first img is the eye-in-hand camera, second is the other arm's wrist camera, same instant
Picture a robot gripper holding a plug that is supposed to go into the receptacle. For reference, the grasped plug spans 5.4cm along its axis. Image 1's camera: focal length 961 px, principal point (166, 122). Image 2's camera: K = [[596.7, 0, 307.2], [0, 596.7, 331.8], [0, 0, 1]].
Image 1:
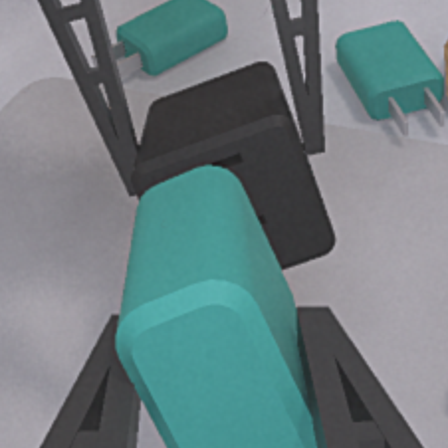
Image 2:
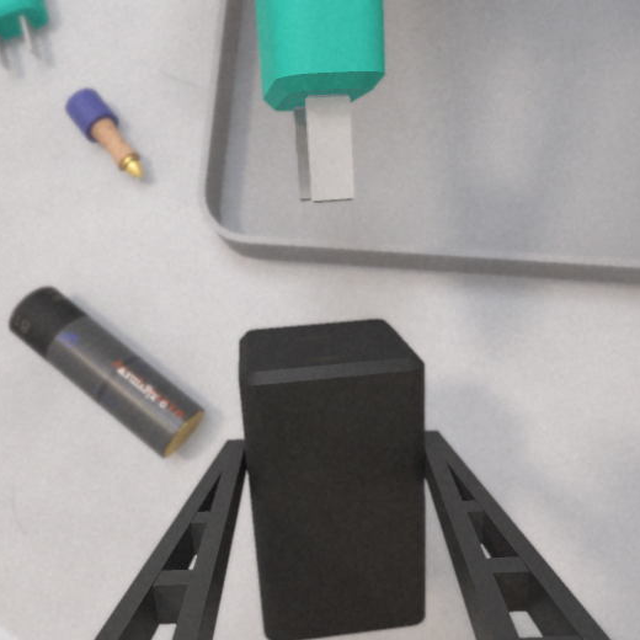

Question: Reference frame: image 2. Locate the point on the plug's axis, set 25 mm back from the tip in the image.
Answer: (315, 30)

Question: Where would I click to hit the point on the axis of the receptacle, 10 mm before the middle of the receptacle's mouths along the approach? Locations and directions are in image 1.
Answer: (238, 212)

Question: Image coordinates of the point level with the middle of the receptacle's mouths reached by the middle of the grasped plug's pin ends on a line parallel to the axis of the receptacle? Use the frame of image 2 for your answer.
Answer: (332, 358)

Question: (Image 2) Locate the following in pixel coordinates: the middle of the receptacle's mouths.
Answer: (316, 347)

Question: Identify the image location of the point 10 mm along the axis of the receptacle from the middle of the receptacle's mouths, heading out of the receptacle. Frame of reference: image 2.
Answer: (313, 294)

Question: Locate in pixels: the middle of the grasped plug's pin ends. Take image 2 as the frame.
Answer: (324, 200)

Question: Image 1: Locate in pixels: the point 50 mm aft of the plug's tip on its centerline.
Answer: (223, 392)

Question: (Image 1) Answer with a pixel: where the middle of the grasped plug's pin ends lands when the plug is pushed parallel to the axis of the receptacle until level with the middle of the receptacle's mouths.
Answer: (213, 166)

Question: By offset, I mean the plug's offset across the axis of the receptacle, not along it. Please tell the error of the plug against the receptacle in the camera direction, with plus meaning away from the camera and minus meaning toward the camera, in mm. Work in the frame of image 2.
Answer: -6.3 mm

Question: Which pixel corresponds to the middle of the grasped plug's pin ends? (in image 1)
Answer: (214, 216)

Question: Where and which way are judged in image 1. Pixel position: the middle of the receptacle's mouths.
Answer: (236, 194)

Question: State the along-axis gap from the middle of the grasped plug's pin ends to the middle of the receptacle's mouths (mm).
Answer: 26.7 mm

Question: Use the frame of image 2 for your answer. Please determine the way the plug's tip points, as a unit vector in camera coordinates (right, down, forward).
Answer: [0.06, 0.97, 0.25]

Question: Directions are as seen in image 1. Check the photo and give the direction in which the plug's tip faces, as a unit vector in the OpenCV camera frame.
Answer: [0.03, -0.28, 0.96]

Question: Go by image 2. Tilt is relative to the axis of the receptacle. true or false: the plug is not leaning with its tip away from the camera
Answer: true

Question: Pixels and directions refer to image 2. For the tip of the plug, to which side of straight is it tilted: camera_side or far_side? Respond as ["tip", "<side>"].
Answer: ["tip", "camera_side"]

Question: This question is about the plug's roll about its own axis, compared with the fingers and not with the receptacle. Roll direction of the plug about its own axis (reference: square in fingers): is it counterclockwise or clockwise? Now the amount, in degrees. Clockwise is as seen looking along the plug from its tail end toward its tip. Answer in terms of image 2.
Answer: counterclockwise, 21°

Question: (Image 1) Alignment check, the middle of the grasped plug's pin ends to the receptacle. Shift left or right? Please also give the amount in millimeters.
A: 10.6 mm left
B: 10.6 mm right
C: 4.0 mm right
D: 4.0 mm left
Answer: C
